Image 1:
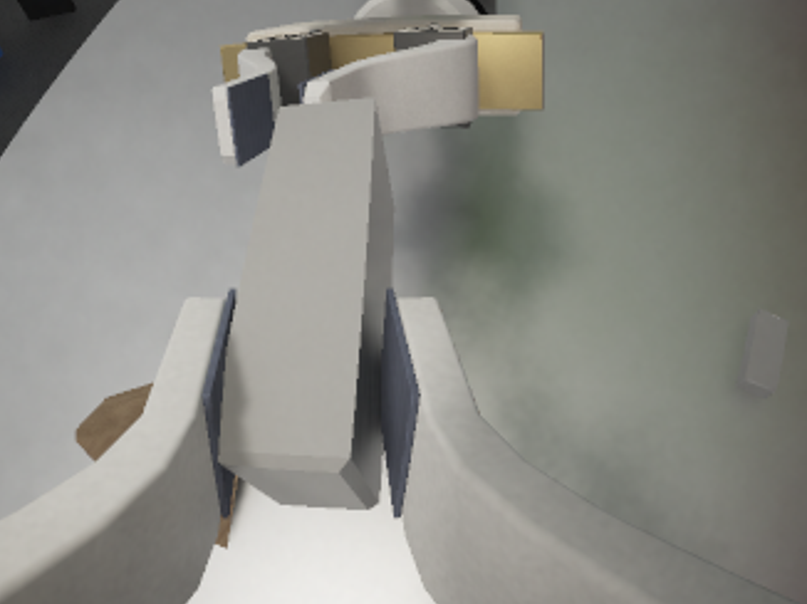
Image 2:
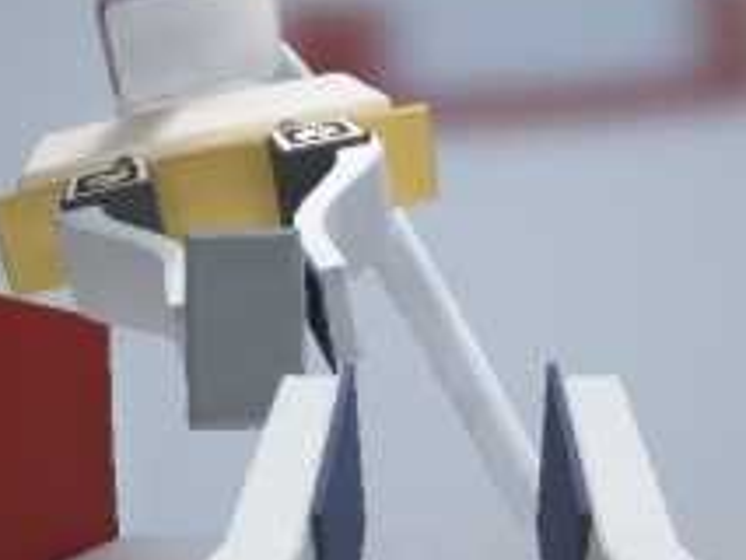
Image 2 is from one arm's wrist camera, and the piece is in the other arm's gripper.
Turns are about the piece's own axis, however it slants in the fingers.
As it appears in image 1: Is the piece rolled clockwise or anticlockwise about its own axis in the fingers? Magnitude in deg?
anticlockwise, 13 degrees
